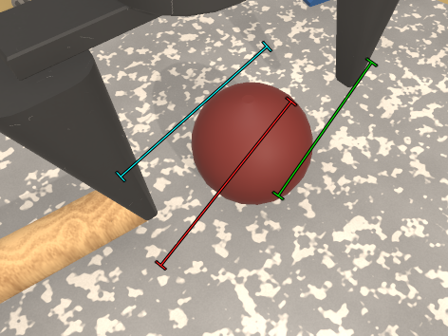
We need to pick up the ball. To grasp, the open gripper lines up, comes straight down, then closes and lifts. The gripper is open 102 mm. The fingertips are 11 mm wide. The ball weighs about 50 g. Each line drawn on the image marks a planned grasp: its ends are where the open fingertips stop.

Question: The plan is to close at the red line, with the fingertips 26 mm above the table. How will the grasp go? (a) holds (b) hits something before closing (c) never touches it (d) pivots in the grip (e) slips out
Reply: a
